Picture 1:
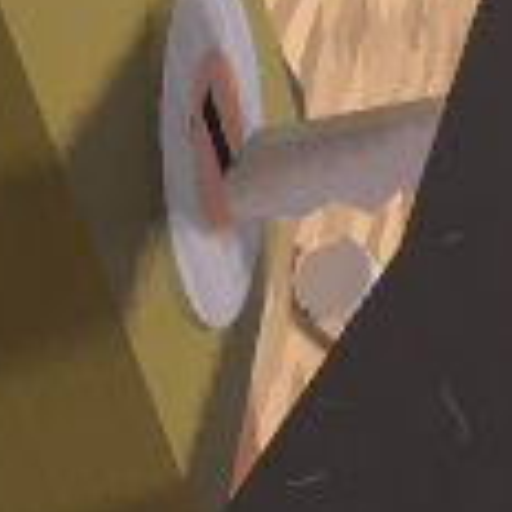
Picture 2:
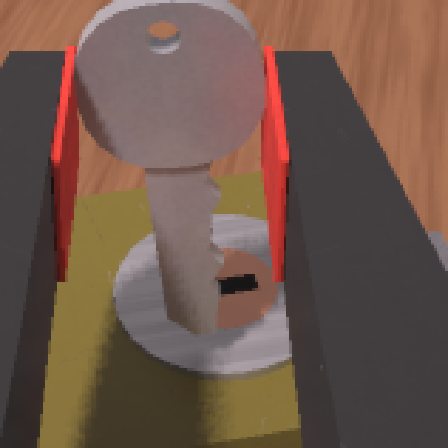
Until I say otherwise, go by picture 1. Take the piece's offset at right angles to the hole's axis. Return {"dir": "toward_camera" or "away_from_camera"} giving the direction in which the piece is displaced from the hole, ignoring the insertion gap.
{"dir": "toward_camera"}
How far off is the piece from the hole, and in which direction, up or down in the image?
4.3 mm down
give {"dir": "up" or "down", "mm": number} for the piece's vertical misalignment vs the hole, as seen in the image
{"dir": "down", "mm": 4.3}
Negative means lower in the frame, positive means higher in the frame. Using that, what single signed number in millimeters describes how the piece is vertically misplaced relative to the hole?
-4.3 mm
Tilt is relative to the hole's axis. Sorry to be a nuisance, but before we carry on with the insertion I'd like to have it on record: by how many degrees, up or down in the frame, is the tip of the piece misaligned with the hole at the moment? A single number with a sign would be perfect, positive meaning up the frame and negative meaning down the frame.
-5°
